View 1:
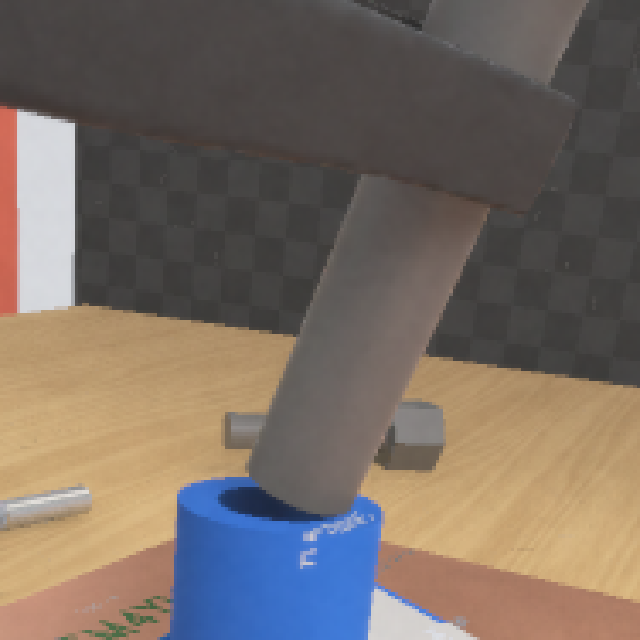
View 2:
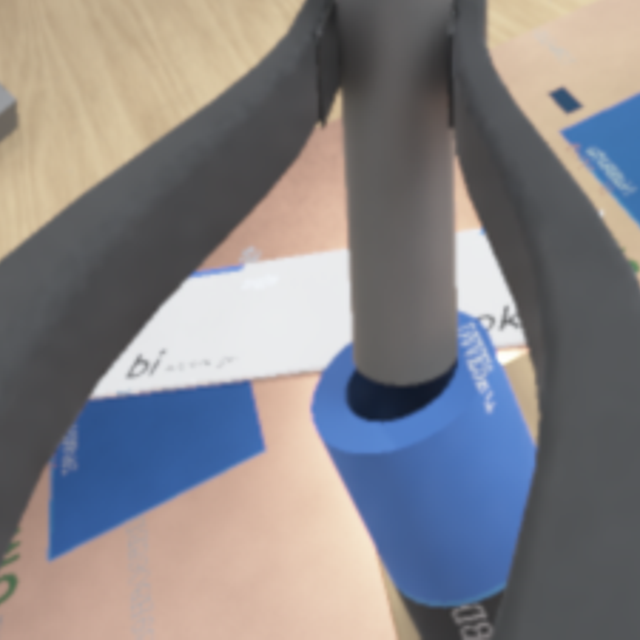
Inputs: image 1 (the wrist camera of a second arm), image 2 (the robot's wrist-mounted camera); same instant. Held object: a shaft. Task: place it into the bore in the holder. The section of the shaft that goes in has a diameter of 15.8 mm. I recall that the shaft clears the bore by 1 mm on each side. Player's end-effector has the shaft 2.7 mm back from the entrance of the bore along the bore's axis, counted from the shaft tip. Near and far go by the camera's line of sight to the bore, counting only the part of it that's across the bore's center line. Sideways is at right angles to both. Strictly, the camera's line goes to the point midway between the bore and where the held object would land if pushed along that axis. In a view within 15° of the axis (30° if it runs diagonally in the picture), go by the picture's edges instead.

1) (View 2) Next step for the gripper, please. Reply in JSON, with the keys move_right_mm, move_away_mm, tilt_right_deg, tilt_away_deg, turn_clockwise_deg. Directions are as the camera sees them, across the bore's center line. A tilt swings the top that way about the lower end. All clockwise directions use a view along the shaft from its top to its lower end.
{"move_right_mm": -2.0, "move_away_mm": -1.2, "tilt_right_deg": -19, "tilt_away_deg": -1, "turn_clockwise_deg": 0}
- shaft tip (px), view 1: [298, 485]
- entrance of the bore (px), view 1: [280, 503]
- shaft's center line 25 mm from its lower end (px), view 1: [372, 315]
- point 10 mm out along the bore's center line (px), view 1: [287, 431]
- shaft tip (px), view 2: [405, 351]
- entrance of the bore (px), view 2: [401, 375]
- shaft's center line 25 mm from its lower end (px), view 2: [401, 202]
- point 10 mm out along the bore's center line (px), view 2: [378, 325]
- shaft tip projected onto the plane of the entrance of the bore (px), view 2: [411, 364]
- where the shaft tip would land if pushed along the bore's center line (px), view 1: [297, 504]
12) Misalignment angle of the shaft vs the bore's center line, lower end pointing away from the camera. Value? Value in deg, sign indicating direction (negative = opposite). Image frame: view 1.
8
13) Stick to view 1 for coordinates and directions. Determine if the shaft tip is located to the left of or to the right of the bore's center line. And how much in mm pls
2 mm right
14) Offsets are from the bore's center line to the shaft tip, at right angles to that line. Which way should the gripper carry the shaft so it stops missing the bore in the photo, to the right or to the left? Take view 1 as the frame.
It should carry it to the left.
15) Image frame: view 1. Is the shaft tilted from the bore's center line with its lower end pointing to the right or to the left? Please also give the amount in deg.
17° left
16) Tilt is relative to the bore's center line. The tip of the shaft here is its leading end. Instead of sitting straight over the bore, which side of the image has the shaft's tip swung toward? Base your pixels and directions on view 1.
Left
